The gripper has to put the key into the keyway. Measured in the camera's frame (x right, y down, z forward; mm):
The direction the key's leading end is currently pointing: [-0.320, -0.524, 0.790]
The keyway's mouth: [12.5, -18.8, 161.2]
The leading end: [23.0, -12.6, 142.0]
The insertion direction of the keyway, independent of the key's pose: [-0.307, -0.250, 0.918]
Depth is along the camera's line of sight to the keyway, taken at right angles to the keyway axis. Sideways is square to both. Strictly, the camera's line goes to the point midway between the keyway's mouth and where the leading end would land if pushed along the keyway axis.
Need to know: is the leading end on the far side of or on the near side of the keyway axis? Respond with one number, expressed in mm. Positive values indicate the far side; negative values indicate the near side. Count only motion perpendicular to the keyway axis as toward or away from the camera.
4
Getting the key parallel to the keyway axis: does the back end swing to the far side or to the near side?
Near side
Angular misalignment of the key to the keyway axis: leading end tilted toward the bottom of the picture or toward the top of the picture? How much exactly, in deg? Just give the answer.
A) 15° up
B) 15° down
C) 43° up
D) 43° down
A
